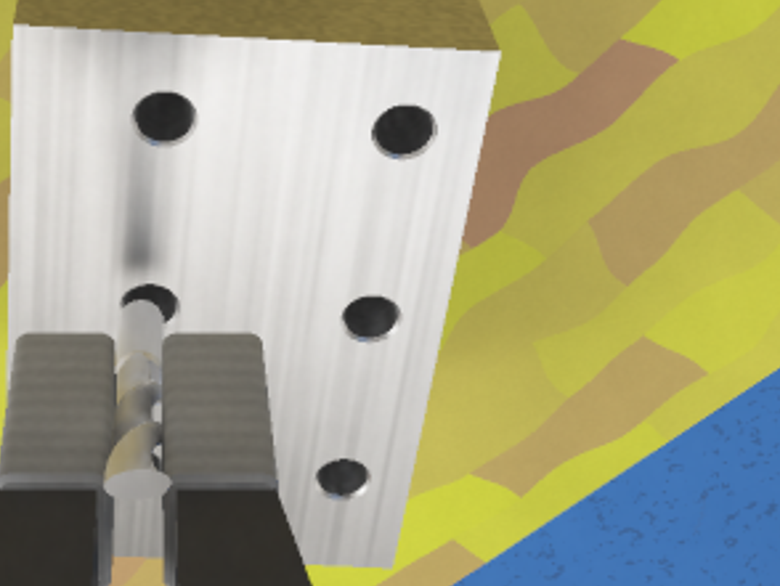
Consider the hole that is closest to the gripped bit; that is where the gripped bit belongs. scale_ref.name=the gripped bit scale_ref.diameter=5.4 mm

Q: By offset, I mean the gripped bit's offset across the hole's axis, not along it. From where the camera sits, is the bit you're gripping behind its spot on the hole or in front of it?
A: In front
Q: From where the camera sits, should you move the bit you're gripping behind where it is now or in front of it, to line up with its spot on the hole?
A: Behind
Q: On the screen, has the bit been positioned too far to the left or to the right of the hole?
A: It has been positioned too far to the left.
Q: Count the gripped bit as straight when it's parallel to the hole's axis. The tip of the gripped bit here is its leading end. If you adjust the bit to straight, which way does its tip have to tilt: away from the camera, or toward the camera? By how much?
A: Toward the camera, 27.8 degrees
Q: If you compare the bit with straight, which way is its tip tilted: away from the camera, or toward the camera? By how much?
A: Away from the camera, 27.8 degrees
